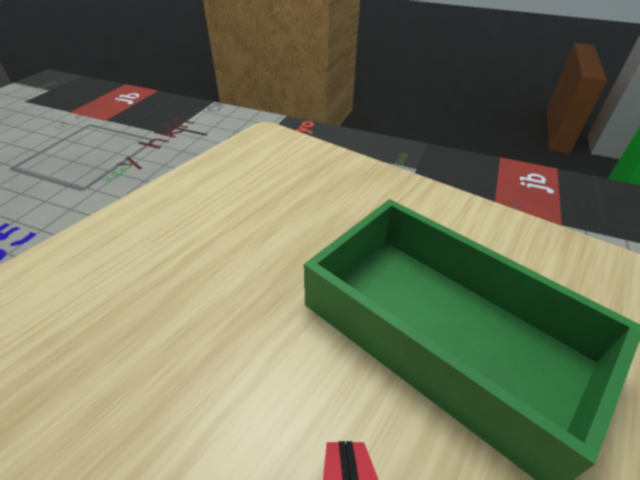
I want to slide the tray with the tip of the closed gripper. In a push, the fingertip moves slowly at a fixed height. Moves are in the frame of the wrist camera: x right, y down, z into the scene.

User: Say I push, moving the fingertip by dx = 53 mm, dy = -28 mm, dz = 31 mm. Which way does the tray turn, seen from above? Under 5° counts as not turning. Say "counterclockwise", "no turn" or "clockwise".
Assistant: counterclockwise

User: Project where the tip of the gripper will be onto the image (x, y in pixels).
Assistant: (466, 342)
